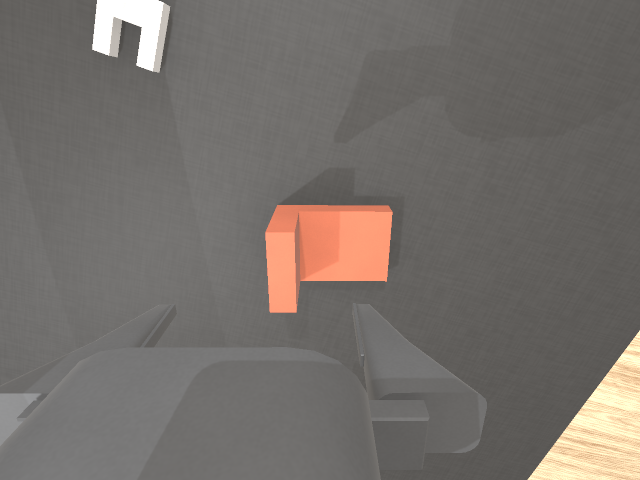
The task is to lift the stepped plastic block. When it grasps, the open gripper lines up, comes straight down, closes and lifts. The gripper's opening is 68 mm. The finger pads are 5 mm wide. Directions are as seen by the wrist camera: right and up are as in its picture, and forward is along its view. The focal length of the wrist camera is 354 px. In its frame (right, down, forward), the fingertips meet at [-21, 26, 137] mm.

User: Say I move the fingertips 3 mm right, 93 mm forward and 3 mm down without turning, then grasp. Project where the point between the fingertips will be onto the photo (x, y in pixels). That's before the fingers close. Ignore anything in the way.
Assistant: [291, 285]

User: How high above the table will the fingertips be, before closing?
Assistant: 22 mm

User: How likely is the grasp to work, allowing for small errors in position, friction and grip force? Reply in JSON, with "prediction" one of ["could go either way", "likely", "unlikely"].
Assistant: {"prediction": "likely"}
